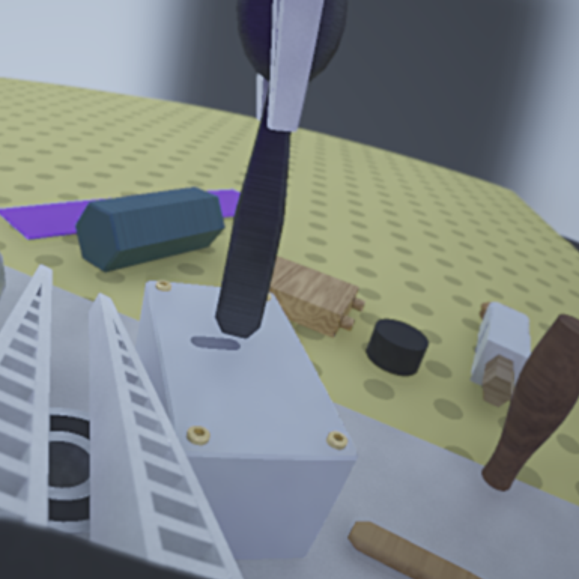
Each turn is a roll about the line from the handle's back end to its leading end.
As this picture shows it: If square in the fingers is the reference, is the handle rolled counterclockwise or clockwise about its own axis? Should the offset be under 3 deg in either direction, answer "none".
clockwise
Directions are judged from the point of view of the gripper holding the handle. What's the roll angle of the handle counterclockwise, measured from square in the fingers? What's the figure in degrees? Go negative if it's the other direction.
-20
